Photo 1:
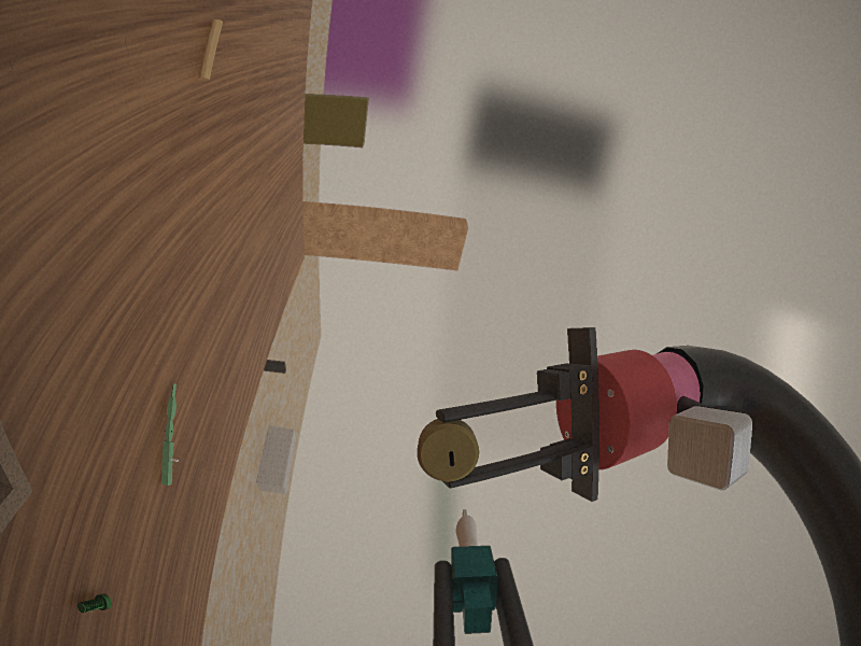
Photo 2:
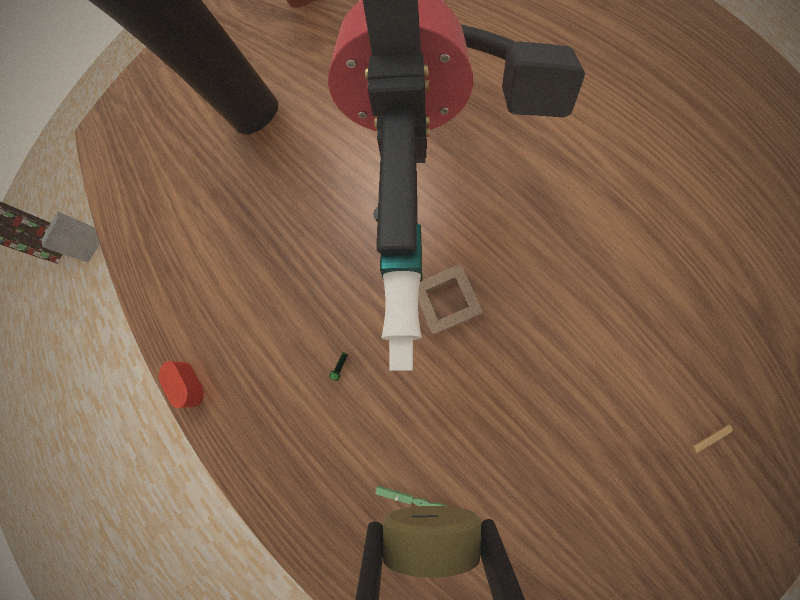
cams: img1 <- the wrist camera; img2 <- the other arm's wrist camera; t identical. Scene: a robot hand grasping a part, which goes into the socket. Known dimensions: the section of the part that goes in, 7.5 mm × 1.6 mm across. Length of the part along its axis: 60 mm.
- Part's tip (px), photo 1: x=464, y=516
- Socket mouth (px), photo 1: x=451, y=458
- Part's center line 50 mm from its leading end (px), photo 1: x=475, y=597
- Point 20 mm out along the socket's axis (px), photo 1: x=453, y=474
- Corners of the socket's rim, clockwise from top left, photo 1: x=449, y=452, x=452, y=451, x=454, y=465, x=450, y=466
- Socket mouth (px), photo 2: x=425, y=516
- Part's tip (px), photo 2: x=401, y=370
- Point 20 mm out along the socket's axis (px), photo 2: x=425, y=456
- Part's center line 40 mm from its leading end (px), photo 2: x=402, y=255
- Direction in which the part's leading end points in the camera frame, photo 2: [-0.01, 0.94, -0.33]
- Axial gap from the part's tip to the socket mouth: 47.3 mm
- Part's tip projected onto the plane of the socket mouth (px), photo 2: x=400, y=518
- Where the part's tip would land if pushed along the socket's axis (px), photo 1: x=458, y=472
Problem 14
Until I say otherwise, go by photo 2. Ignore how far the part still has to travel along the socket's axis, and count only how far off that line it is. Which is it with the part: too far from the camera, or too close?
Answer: Too close to the camera, 2.9 mm.
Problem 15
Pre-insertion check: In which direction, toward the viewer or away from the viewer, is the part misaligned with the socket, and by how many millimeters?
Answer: Toward the viewer, 2.9 mm
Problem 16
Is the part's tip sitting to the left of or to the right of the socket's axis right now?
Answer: Left
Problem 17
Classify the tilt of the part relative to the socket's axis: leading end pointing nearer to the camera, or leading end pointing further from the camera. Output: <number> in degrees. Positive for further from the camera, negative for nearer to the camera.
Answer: 0
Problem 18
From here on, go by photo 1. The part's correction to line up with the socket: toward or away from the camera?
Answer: Toward
